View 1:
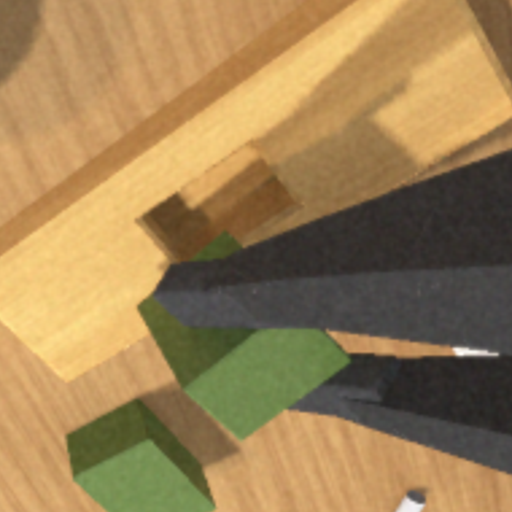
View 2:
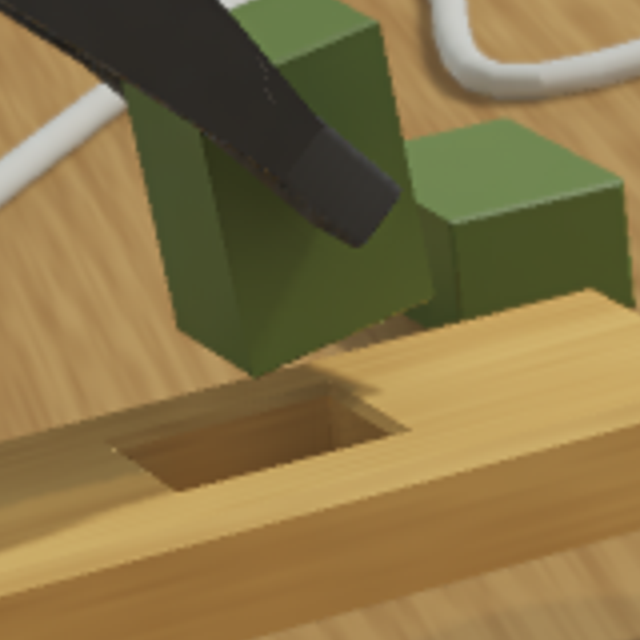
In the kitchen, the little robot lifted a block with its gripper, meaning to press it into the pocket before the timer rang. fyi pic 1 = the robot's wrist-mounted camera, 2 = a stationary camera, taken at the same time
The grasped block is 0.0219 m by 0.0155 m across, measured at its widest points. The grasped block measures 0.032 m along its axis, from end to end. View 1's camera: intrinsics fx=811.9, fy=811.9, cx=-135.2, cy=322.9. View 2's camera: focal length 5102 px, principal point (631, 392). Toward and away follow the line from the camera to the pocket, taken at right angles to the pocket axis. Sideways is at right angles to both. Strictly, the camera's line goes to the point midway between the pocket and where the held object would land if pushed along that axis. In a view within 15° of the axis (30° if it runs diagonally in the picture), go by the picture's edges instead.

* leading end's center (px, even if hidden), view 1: (204, 292)
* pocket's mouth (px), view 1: (218, 212)
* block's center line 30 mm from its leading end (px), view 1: (263, 370)
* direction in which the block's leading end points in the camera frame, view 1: [0.05, -0.46, 0.89]
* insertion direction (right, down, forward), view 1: [0.07, -0.60, 0.80]
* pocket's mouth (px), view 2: (256, 435)
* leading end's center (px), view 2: (306, 317)
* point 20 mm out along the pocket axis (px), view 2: (233, 247)
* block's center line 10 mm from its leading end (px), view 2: (288, 231)
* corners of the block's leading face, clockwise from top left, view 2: (184, 333), (355, 257), (428, 300), (255, 378)
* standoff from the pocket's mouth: 8 mm
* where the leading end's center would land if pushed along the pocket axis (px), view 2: (314, 388)
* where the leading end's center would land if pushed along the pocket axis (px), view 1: (194, 270)

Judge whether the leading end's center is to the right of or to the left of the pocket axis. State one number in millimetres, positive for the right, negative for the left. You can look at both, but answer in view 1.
-9

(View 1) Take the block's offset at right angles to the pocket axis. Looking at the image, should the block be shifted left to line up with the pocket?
No

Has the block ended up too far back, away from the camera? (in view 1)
Yes

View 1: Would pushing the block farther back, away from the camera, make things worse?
Yes

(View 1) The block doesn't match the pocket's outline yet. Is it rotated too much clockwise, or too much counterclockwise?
It's rotated too much counterclockwise.

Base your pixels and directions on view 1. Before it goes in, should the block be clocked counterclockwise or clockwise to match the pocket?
clockwise

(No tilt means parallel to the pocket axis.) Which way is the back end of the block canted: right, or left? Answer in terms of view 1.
It's canted right.

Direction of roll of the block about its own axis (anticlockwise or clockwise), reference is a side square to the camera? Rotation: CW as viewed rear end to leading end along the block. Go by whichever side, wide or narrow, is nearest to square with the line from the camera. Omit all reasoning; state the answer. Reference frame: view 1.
anticlockwise

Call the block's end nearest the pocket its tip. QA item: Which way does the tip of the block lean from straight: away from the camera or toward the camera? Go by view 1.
The tip leans 7.1° away from the camera.

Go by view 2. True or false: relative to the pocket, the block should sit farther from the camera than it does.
False

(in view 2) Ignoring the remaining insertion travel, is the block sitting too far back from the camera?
Yes.

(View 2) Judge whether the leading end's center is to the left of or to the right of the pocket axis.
right

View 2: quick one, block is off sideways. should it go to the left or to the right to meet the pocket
to the left
